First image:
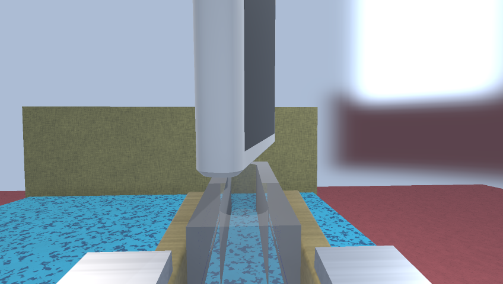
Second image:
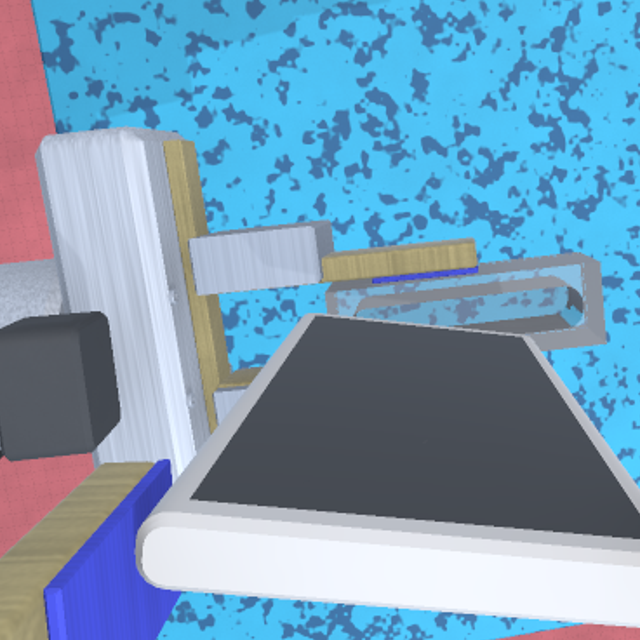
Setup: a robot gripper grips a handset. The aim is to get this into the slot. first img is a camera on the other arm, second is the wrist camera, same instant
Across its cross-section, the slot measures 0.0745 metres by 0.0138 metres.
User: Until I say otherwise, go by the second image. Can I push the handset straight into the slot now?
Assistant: Not yet. Turn the handset 13° counterclockwise, as seen from its back end. Move the handset 15.9 mm right and 3.7 mm up in the image. Then slide it straight in.
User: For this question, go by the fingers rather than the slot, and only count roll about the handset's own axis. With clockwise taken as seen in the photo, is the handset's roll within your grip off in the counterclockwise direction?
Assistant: No
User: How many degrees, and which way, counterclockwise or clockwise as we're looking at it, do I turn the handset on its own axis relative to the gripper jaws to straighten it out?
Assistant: 8 degrees counterclockwise
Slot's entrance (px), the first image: (243, 180)
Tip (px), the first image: (249, 154)
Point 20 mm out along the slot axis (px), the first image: (243, 130)
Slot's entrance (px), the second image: (467, 318)
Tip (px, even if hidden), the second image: (417, 339)
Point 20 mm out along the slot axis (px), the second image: (472, 331)
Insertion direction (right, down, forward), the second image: [-0.05, -0.15, 0.99]
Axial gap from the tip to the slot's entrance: 13.0 mm
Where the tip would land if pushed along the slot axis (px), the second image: (417, 330)
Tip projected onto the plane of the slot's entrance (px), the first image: (249, 191)
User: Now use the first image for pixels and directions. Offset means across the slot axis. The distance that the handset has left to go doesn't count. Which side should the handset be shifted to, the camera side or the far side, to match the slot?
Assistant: The far side, 16.2 mm.
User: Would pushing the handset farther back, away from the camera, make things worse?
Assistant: No
